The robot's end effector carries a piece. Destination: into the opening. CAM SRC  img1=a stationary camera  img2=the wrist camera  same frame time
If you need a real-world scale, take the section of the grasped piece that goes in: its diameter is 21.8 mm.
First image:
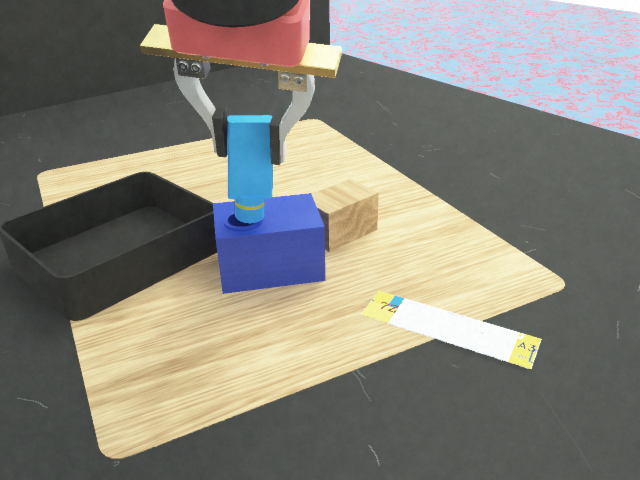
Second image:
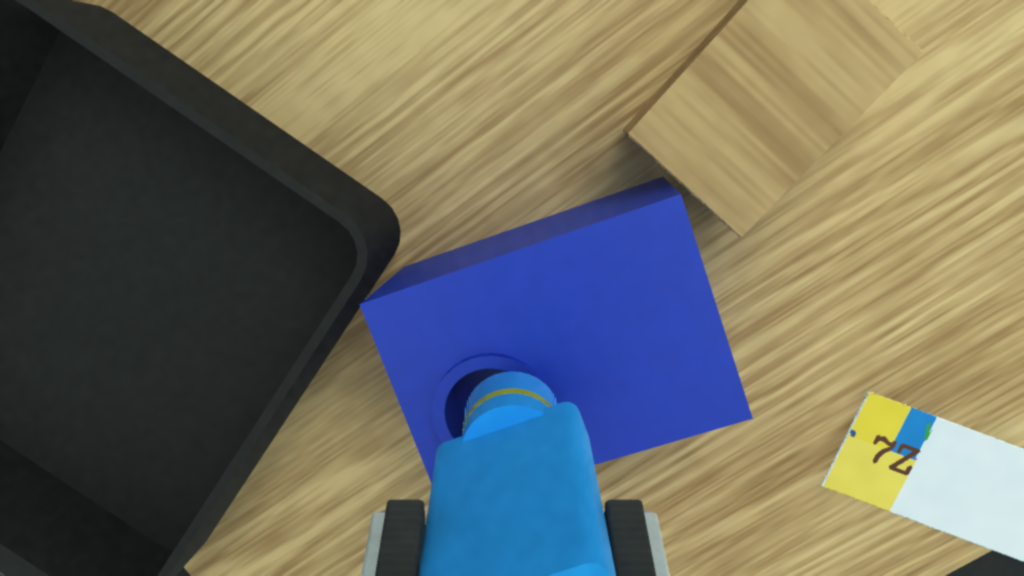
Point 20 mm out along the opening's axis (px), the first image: (240, 194)
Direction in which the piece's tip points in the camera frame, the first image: [-0.07, 0.82, 0.56]
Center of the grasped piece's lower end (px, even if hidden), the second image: (512, 414)
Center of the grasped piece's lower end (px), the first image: (249, 215)
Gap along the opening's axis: 0.0026 m
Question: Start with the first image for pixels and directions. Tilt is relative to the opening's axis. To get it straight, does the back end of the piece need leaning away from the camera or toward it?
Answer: Away from the camera
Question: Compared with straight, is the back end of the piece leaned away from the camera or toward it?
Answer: Toward the camera
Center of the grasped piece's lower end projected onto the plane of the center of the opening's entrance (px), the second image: (513, 410)
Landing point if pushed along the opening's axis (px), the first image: (250, 218)
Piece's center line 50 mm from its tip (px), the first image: (250, 154)
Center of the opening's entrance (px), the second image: (491, 414)
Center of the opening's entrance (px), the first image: (242, 218)
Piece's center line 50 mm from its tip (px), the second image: (514, 528)
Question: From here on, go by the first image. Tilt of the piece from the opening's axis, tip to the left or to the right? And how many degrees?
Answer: Left, 5 degrees
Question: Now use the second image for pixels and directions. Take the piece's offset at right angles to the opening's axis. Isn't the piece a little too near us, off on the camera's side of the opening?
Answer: Yes
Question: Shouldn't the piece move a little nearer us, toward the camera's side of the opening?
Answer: No
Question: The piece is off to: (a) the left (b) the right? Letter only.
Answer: b
